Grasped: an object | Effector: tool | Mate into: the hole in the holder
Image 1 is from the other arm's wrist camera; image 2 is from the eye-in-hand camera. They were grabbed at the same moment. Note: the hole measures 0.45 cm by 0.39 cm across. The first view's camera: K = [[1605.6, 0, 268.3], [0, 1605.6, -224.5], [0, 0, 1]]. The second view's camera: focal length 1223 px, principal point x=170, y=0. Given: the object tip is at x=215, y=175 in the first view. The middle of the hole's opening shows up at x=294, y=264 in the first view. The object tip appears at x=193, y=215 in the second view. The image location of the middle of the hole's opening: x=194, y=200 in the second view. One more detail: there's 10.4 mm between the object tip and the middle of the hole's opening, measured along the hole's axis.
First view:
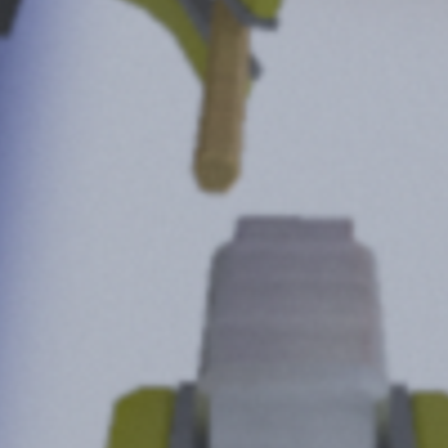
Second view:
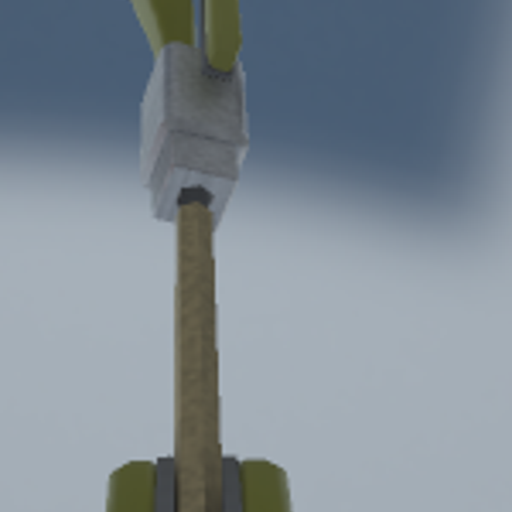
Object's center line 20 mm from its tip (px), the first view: x=225, y=81
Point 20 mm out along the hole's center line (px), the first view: x=295, y=153
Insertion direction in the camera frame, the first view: [-0.02, 0.19, -0.98]
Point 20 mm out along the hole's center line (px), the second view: x=197, y=328
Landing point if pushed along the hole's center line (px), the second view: x=192, y=153
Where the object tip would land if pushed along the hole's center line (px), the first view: x=208, y=234
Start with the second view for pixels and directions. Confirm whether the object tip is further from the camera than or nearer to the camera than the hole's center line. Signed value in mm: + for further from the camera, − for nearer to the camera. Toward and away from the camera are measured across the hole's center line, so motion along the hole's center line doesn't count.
-6.9
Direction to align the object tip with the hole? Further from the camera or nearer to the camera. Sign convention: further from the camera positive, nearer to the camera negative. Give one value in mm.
6.9
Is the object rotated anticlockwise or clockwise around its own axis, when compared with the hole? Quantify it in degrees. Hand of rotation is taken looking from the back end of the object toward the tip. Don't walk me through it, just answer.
Anticlockwise, 5 degrees
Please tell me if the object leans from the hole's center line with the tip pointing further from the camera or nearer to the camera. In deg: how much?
0 degrees
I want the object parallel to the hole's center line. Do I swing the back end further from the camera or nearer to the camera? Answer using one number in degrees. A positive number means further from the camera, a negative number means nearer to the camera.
0
